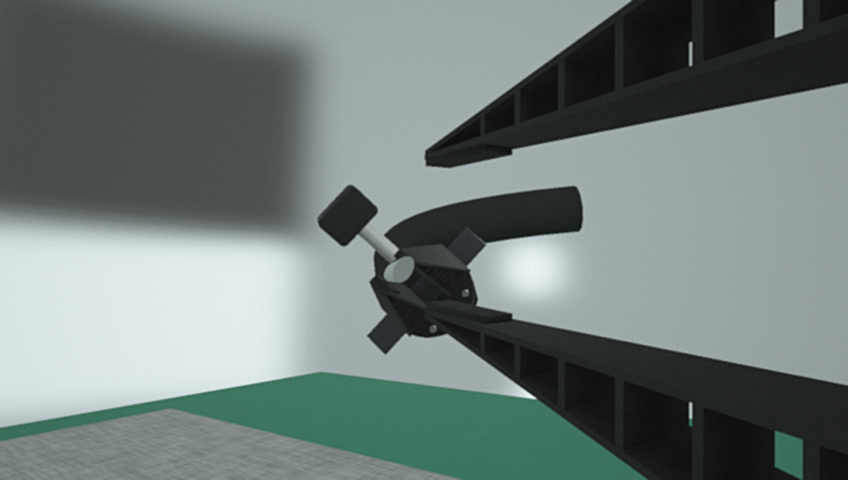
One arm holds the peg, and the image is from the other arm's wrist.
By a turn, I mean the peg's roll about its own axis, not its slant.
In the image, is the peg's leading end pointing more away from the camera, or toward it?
toward

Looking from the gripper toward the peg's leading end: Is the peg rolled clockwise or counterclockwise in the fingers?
clockwise
